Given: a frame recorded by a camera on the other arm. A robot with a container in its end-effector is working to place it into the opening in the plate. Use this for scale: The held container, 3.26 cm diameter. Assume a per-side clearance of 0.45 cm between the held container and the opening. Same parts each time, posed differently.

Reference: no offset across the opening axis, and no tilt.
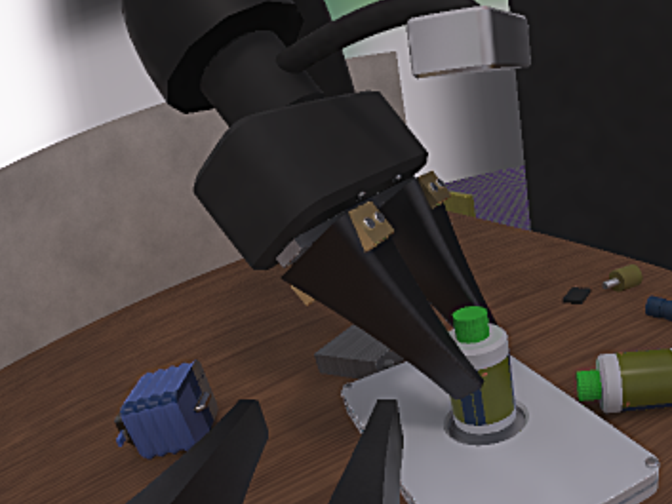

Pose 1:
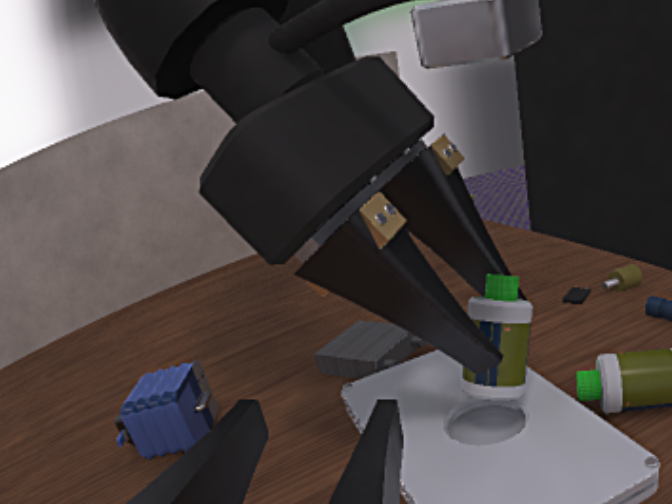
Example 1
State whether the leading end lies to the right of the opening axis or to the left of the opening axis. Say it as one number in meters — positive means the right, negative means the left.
0.005
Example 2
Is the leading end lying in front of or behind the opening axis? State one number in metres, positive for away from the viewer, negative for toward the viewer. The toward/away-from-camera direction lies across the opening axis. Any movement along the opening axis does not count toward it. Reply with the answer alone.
0.004
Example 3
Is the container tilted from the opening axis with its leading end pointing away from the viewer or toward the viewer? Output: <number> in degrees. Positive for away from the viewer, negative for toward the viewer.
-17
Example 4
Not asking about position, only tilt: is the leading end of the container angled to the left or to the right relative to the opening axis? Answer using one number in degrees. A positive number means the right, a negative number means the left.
-13
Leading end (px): [492, 392]
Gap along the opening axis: 0.013 m

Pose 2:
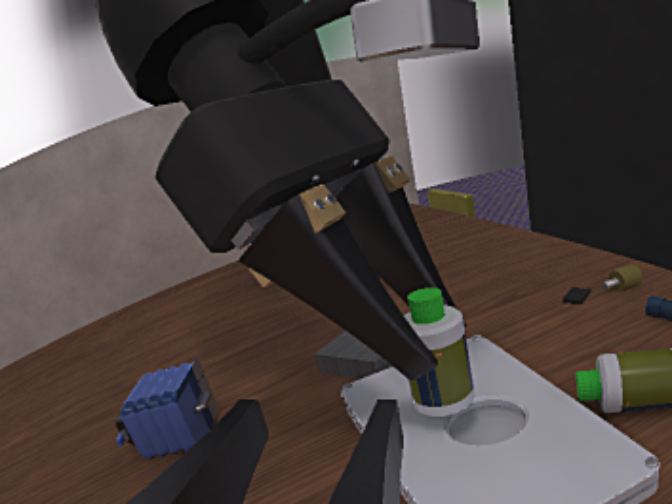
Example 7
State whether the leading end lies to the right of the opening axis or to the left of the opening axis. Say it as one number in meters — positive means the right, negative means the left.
-0.020
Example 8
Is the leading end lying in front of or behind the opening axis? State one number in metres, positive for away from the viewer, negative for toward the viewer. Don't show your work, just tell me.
0.008
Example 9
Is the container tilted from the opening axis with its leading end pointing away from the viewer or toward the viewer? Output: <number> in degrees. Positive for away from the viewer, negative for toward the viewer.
0
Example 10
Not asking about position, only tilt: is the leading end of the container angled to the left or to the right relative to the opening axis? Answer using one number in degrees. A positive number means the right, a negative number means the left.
0
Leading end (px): [444, 401]
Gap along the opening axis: 0.011 m

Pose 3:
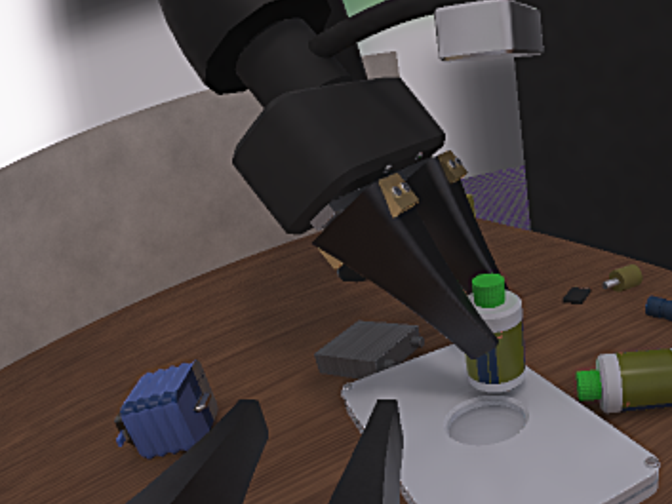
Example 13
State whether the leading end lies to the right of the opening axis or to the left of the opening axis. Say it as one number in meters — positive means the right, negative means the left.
0.009
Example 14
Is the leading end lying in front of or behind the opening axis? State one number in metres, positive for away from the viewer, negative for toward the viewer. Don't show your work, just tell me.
0.029
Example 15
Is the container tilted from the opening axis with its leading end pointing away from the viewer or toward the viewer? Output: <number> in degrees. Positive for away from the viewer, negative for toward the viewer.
5
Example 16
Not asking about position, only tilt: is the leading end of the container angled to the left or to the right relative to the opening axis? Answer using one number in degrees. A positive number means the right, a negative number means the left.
-2
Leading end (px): [497, 377]
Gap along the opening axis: 0.007 m

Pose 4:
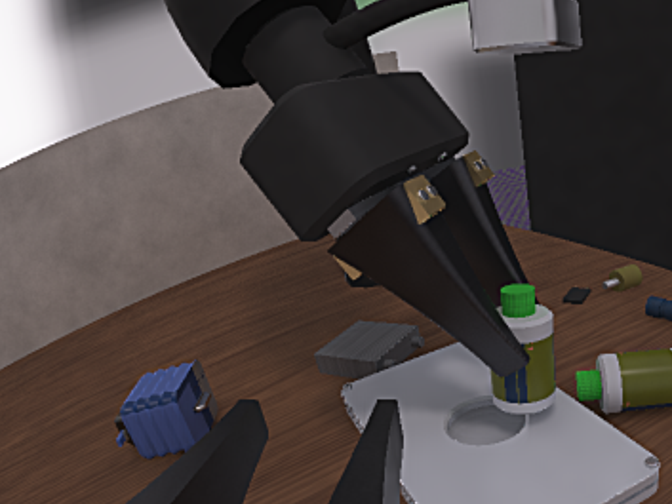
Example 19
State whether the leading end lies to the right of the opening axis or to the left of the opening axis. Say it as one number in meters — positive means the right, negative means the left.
0.021
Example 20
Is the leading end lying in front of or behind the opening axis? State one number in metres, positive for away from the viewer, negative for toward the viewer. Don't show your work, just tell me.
0.001
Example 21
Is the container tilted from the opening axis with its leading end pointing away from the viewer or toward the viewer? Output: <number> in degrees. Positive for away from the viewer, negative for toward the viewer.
-5
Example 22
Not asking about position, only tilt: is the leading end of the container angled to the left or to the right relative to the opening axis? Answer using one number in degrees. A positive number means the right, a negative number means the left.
-2
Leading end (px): [524, 400]
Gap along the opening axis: 0.007 m

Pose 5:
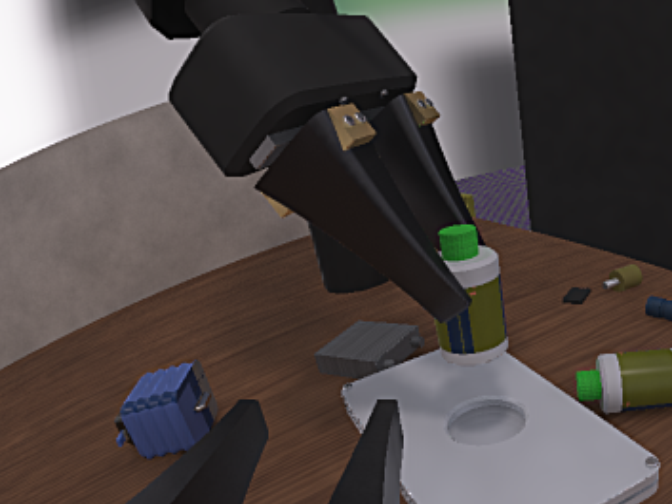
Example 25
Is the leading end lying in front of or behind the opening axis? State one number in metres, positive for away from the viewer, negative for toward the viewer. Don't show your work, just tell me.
-0.003
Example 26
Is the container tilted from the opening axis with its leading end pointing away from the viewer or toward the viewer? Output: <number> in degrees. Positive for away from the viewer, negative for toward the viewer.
0
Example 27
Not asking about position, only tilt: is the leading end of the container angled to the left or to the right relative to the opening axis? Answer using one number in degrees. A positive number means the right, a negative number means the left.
0
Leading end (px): [474, 351]
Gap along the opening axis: 0.042 m

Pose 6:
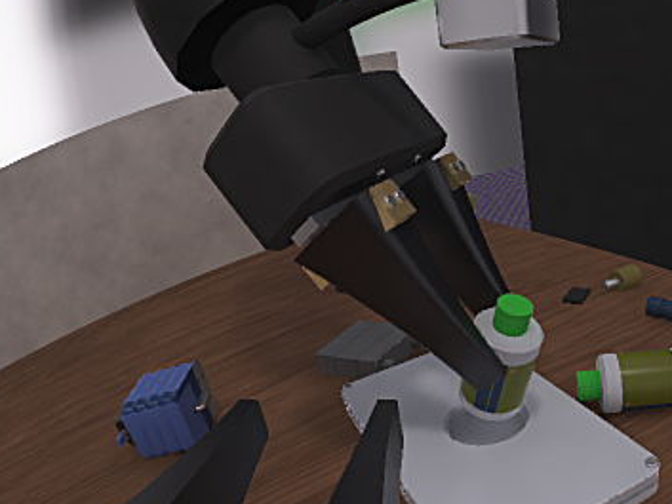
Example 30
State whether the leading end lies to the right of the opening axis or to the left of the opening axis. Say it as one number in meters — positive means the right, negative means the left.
0.003
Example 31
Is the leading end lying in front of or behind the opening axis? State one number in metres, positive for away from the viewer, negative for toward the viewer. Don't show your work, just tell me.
-0.001
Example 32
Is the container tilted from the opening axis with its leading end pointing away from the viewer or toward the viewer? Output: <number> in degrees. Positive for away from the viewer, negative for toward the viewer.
15
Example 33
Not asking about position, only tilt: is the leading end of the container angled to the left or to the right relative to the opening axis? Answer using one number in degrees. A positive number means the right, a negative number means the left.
-16
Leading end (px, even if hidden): [489, 399]
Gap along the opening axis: 0.012 m

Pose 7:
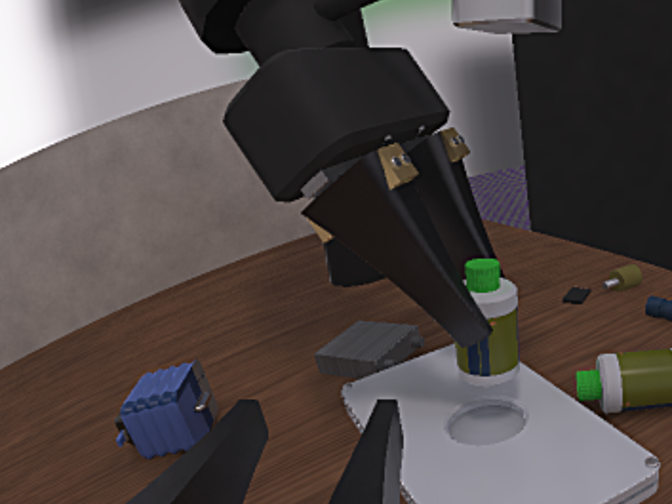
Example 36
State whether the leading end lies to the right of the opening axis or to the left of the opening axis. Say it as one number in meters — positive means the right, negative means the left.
0.005
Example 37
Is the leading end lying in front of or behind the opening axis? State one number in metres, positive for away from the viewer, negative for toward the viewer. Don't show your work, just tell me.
0.015
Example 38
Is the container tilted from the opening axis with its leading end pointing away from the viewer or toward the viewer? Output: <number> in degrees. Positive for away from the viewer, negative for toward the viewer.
1
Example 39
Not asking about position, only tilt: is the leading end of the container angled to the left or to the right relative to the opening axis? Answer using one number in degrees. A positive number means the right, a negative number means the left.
-4
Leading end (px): [488, 372]
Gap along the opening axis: 0.019 m
